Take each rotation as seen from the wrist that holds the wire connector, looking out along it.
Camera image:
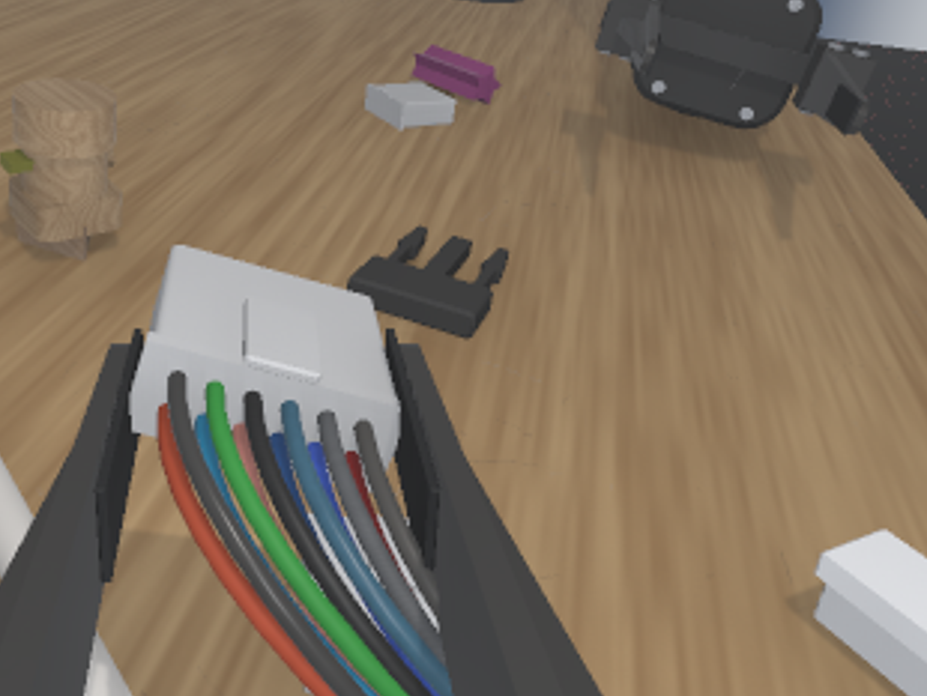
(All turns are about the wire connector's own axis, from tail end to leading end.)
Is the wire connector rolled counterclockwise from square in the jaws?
No
